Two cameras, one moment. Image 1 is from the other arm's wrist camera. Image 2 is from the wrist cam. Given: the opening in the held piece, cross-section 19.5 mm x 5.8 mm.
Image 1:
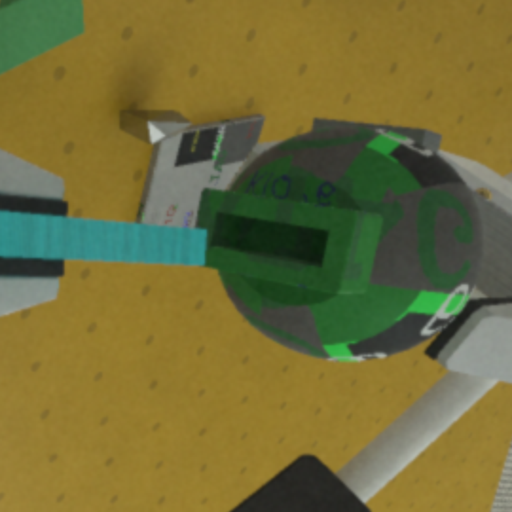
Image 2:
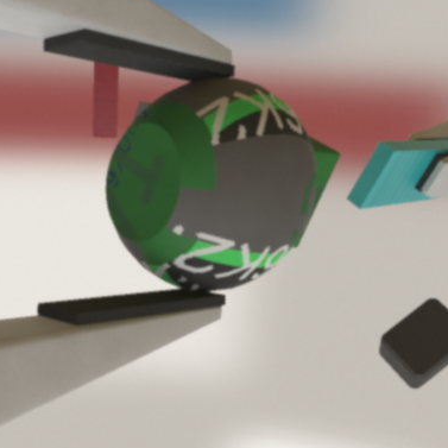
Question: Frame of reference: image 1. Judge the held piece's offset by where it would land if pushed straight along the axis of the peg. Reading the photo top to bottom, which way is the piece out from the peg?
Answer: Toward the top
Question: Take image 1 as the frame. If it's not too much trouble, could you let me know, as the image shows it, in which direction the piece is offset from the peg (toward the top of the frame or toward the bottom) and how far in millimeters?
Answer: Toward the top of the frame, 2.4 mm
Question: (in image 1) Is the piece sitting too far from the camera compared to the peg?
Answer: No
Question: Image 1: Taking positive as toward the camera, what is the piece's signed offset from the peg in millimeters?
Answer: +4.7 mm
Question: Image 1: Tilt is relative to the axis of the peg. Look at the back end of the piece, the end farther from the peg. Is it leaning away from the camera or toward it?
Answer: Away
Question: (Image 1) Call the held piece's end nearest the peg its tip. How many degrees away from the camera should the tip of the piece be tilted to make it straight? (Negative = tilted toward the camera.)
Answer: 6°
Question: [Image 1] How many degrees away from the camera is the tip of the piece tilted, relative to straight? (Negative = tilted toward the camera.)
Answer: -6°
